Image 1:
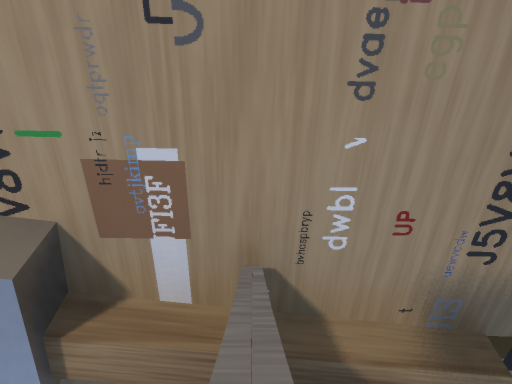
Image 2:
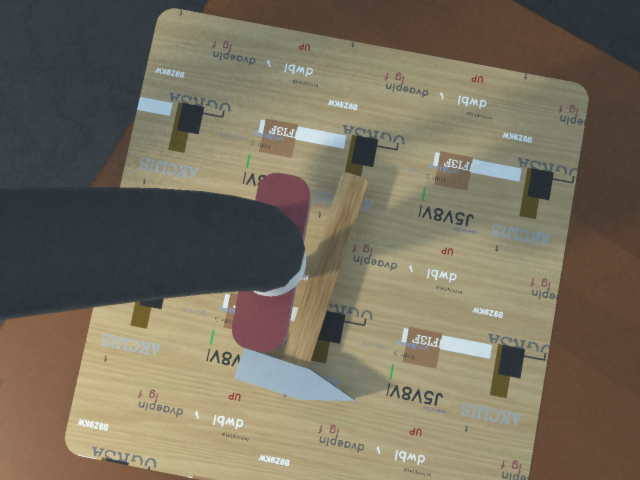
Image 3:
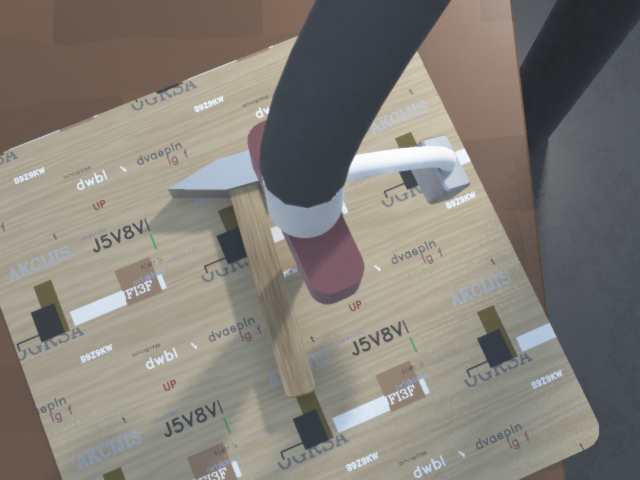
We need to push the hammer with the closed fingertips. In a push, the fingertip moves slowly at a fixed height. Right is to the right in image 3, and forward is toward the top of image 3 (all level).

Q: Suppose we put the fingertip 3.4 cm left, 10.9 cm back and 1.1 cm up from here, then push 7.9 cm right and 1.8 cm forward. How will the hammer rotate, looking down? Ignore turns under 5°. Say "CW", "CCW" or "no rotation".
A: CCW
